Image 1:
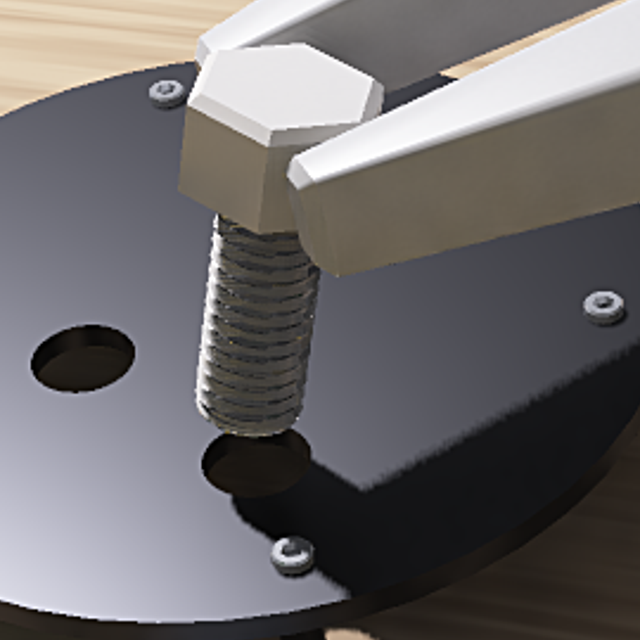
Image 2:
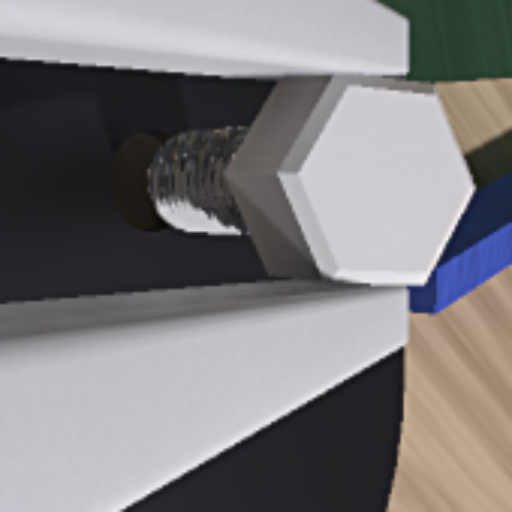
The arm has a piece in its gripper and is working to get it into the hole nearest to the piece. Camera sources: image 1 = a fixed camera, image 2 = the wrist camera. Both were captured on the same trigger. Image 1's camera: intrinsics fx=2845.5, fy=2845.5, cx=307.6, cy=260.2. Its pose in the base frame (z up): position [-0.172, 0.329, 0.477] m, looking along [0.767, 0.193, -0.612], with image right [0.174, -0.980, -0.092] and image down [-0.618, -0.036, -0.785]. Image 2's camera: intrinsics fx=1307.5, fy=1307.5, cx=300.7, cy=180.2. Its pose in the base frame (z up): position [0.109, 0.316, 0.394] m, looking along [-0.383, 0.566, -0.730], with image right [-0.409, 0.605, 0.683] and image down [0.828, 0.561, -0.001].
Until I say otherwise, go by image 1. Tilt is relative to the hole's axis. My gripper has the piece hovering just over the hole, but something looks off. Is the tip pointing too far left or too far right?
Too far left.

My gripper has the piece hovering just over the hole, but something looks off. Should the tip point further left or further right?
Further right.

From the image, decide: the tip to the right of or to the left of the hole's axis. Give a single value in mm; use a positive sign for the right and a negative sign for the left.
-0.1

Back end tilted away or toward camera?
away

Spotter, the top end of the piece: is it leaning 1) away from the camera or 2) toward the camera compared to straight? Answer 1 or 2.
1
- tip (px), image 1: (248, 407)
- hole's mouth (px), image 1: (256, 459)
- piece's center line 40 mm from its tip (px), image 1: (287, 89)
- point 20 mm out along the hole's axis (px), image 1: (237, 320)
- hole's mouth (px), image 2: (151, 181)
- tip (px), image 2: (192, 181)
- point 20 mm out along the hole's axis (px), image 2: (261, 181)
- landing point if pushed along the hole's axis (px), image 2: (152, 181)
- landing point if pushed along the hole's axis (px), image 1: (255, 459)
